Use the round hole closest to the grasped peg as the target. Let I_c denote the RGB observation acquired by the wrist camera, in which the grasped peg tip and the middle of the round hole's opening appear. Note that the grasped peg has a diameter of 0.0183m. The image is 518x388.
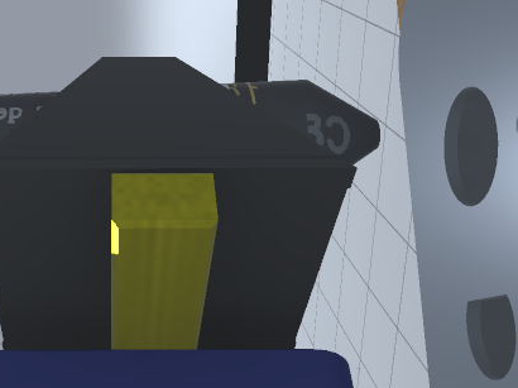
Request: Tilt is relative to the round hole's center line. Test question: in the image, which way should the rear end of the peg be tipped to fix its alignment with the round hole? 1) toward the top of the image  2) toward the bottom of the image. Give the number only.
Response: 1
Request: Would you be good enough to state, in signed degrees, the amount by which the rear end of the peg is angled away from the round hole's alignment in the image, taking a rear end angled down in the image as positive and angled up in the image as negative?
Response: +2°
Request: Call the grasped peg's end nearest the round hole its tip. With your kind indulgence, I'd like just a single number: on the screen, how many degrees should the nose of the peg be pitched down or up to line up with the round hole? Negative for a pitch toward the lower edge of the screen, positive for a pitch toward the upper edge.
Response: -2°
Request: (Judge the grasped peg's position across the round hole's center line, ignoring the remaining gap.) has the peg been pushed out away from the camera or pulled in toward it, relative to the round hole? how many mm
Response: pushed out away from the camera, 2 mm
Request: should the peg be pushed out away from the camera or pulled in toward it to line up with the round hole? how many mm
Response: pulled in toward the camera, 2 mm
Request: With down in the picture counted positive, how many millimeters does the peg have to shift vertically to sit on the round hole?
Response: 2 mm
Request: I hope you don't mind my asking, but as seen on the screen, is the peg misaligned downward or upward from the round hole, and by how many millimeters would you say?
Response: Upward, 2 mm
